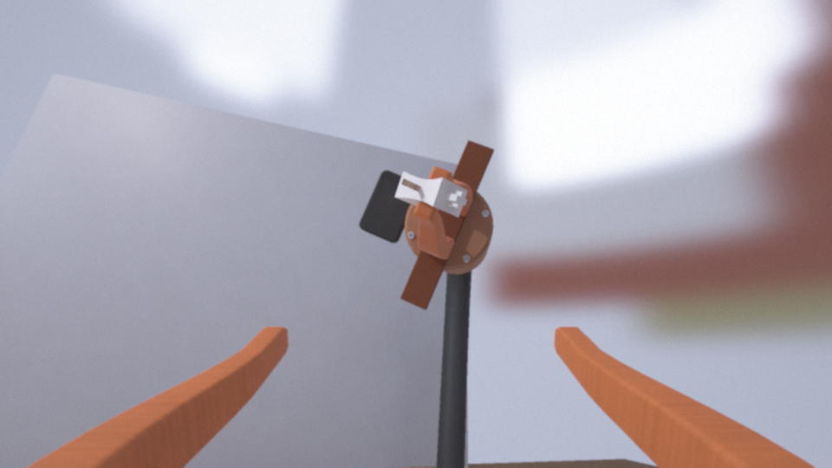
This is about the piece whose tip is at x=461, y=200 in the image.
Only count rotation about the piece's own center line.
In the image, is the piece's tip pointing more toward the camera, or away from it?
Toward
